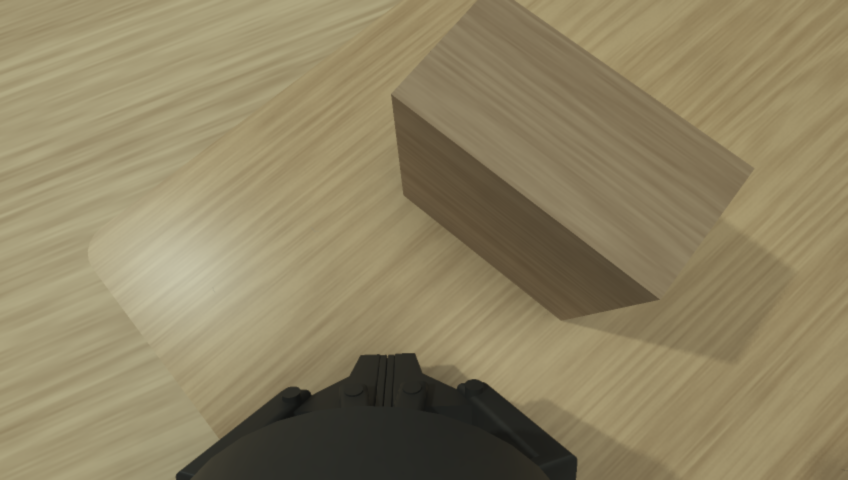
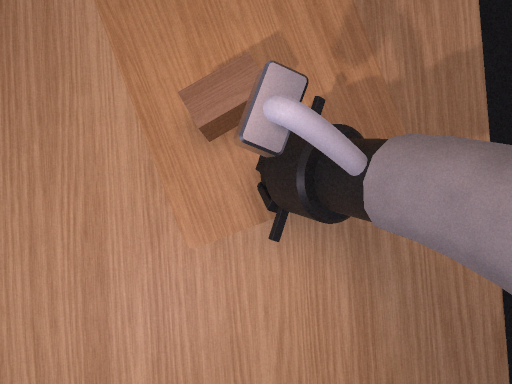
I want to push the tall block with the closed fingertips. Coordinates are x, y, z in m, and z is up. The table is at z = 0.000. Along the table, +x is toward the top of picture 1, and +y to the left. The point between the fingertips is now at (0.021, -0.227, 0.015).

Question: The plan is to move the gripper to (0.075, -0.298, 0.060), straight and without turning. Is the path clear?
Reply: No.
